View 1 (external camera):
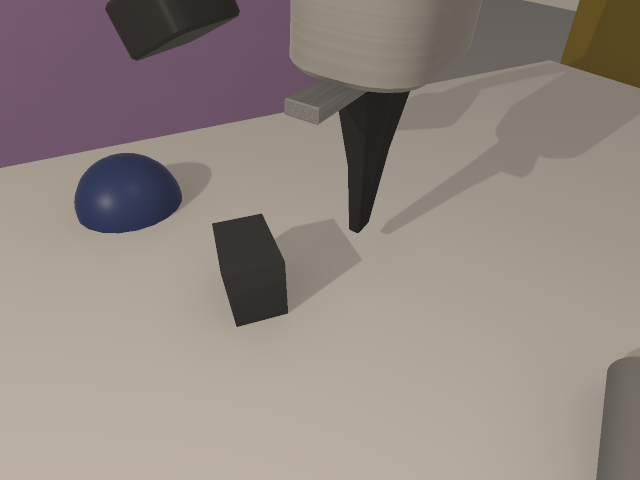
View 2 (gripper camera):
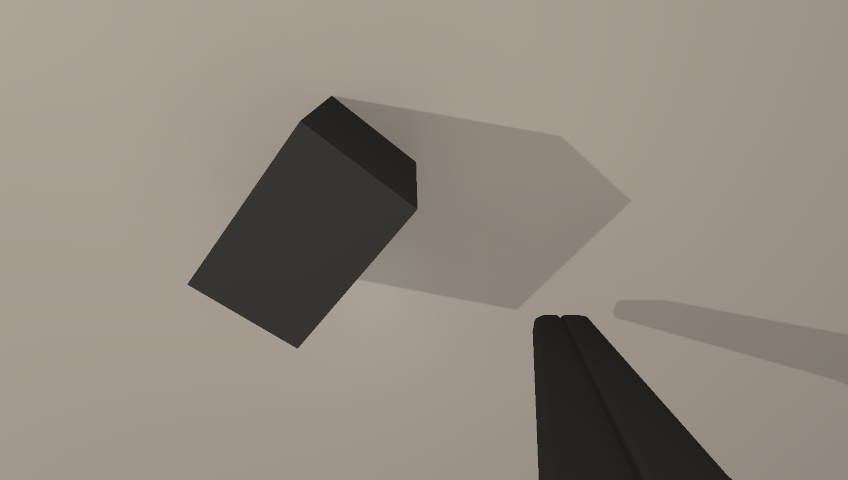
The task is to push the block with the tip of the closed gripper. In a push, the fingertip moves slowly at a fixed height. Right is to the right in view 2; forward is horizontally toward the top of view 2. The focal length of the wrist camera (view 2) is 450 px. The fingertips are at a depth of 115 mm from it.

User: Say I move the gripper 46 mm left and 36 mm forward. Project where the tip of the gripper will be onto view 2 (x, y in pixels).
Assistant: (374, 191)

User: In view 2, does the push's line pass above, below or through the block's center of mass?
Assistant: Above it

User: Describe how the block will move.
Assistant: It slides, and turns counterclockwise by about 25° (seen from above).

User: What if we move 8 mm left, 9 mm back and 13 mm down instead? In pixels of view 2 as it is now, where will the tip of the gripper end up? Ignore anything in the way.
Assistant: (515, 322)
